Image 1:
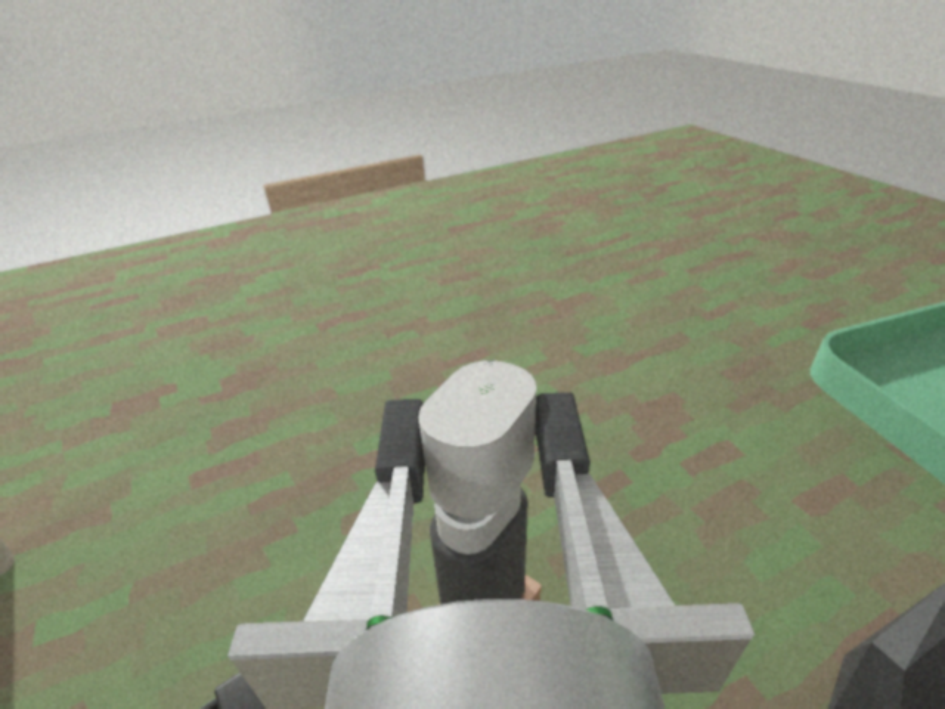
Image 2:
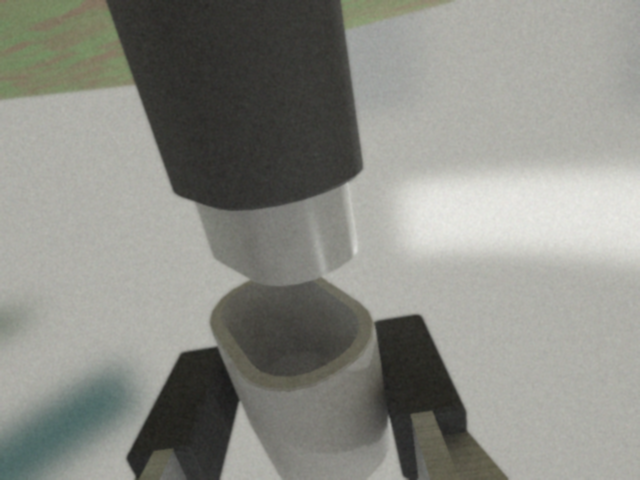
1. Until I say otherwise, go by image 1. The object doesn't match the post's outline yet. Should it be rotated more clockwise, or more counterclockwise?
It should be rotated more clockwise.
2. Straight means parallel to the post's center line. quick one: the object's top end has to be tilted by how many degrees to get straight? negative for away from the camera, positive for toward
+3°
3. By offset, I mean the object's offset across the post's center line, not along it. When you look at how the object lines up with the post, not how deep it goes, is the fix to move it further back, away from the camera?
Yes
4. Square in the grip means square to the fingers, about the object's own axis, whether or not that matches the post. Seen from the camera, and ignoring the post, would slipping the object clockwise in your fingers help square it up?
No
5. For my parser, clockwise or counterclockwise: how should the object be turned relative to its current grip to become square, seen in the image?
counterclockwise
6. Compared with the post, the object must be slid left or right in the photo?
Left
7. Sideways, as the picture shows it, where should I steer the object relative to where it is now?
Further left
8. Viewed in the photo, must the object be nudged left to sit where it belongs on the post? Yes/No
Yes
